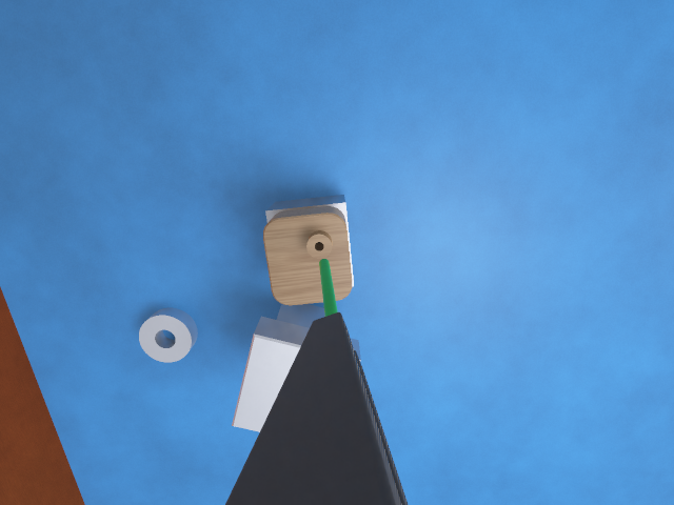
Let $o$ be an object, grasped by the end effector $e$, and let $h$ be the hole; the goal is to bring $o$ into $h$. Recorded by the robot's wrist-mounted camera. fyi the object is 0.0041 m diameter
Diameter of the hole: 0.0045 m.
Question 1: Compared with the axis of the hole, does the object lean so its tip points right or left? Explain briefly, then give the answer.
Tip at (324, 262)
30 mm back along its center line: (329, 300)
If it were straight, that would be at (321, 289)
The difference has a component of 7.5 px right
At about 3.03 px/mm, that's 7.5 / 3.03 = 2.5 mm
Its back end leans asin(2.5 / 30) = 5° that way, so its tip points left
Answer: left
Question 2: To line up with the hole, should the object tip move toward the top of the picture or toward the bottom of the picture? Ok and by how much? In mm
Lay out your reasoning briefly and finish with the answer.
Tip at (324, 262), hole at (319, 246)
Gap along the axis ≈ 32.0 mm
Pushed straight in, it lands at (325, 244)
Its miss has a component of 2.5 px toward the top of the picture
Scale that way ≈ 2.01 px/mm
Offset = 2.5 / 2.01 = 1.2 mm
Answer: down, 1.2 mm
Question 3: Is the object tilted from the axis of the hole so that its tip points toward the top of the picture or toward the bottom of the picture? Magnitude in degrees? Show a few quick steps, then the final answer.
Tip at (324, 262)
30 mm back along its center line: (329, 300)
If it were straight, that would be at (321, 289)
The difference has a component of 12.1 px toward the bottom of the picture
At about 2.84 px/mm, that's 12.1 / 2.84 = 4.3 mm
Its back end leans asin(4.3 / 30) = 8° that way, so its tip points toward the top of the picture
Answer: up, 8°
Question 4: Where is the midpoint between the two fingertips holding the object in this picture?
(337, 343)
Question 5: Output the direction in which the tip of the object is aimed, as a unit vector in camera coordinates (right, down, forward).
[-0.09, -0.39, 0.91]
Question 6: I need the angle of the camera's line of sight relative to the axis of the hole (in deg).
14°
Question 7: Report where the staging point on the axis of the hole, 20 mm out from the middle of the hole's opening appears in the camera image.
(317, 257)
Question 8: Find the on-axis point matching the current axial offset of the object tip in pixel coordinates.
(316, 265)
